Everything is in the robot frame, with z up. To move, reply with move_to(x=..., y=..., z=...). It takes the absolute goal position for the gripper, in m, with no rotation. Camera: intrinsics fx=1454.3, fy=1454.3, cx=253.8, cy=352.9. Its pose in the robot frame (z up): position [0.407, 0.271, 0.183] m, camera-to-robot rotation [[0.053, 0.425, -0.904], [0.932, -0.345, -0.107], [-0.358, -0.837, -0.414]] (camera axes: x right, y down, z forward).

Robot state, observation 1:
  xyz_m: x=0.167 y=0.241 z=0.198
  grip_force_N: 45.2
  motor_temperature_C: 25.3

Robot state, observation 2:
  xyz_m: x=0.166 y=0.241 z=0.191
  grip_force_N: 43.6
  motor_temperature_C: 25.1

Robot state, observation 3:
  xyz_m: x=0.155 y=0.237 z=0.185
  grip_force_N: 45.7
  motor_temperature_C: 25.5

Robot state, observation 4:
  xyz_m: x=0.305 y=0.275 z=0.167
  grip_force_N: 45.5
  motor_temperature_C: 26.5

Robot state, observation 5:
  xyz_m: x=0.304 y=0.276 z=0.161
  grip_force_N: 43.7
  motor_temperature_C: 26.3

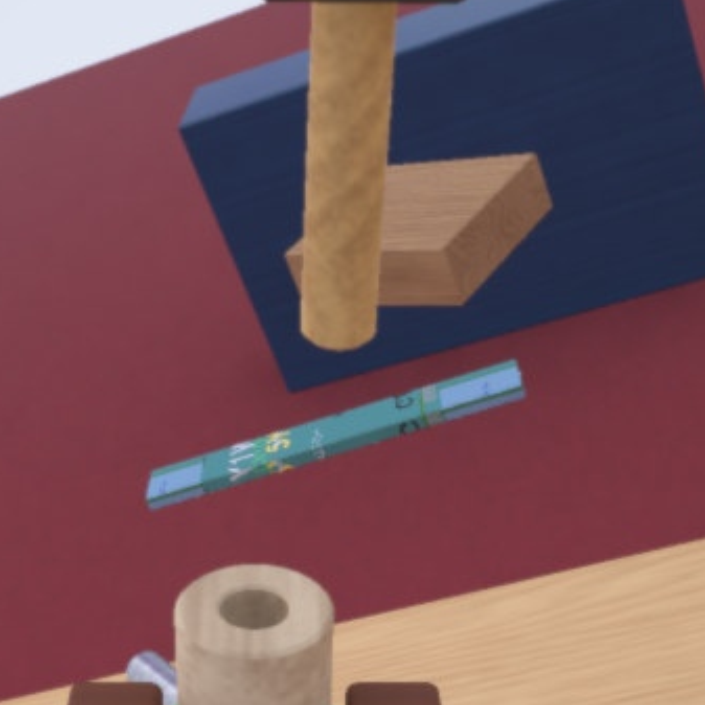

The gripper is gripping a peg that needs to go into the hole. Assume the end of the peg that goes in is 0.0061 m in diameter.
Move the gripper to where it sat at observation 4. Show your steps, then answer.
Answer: Now at x=0.304 y=0.276 z=0.161
Move by x=0.001 y=-0.001 z=0.006
x: 0.304 + 0.001 = 0.305
y: 0.276 - 0.001 = 0.275
z: 0.161 + 0.006 = 0.167
=> move_to(x=0.305, y=0.275, z=0.167)
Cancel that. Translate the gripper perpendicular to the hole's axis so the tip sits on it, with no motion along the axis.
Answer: move_to(x=0.300, y=0.270, z=0.163)
